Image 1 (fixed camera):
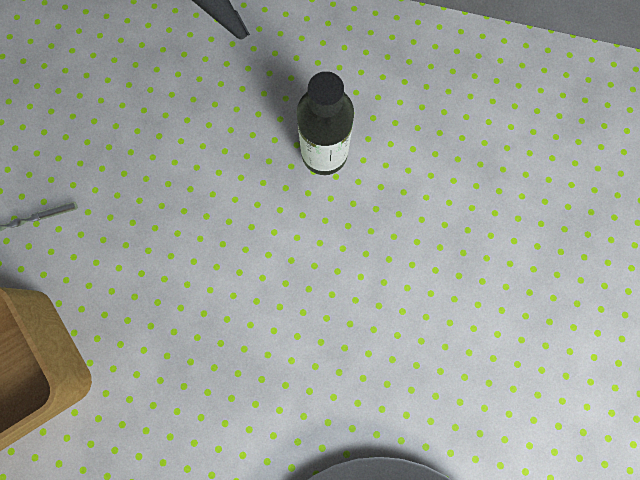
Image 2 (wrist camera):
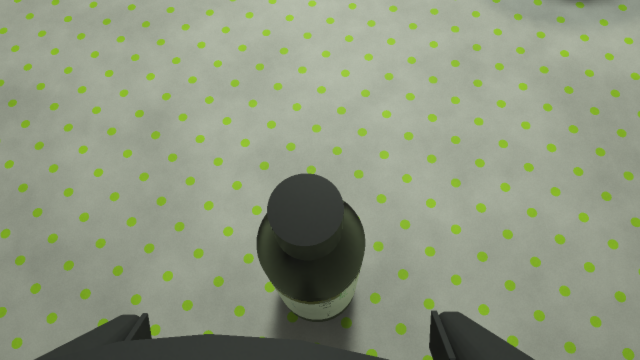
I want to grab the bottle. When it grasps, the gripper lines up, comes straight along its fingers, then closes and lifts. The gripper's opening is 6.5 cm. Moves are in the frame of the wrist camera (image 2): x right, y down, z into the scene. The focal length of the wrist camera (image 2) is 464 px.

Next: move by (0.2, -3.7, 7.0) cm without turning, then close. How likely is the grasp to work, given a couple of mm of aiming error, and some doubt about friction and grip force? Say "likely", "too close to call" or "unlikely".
too close to call

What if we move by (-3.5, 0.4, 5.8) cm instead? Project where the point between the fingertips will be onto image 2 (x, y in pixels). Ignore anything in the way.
(201, 288)
